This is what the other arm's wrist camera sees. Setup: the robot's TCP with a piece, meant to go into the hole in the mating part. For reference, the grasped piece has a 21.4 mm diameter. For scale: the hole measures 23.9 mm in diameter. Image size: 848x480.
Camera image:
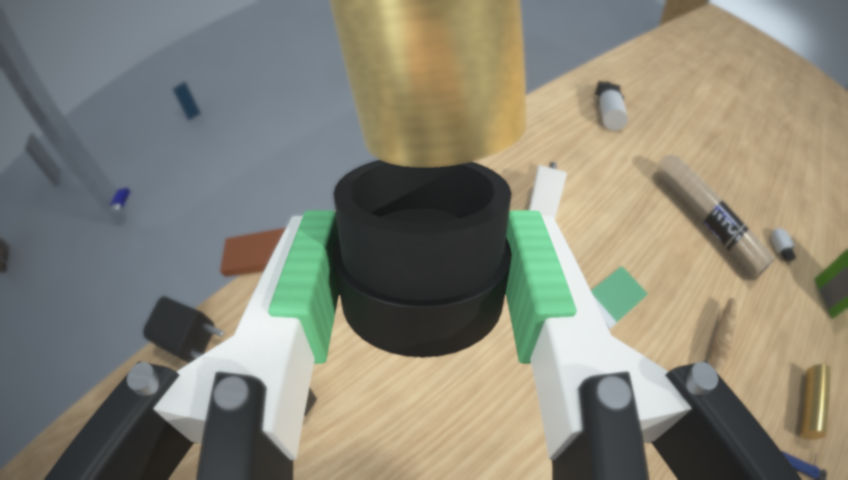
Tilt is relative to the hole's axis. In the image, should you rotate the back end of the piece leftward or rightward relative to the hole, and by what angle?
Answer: Rightward, 8.6°

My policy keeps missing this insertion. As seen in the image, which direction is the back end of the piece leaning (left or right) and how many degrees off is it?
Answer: Left, 8.6 degrees

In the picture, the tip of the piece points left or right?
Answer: right

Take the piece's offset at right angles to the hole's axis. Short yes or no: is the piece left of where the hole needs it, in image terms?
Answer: No

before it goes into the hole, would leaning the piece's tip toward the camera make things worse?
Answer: no

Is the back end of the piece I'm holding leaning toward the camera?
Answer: Yes.

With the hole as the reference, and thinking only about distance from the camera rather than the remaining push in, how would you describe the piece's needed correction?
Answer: Further from the camera
